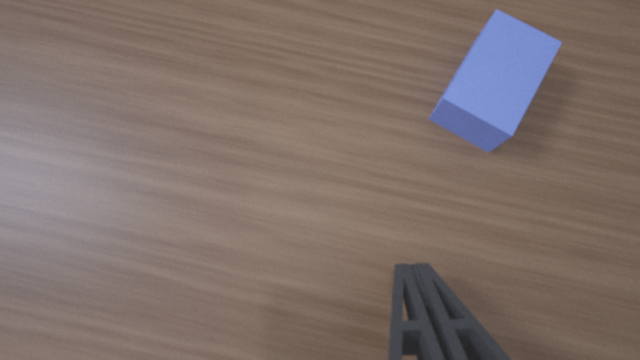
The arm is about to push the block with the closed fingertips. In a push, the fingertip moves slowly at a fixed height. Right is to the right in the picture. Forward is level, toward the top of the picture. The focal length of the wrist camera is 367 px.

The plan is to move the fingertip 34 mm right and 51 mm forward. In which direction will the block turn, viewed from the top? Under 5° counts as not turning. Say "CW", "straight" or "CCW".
CCW

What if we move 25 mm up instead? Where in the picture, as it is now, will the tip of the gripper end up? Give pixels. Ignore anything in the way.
(436, 268)

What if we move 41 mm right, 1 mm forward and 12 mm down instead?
(525, 264)

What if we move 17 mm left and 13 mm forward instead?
(352, 224)
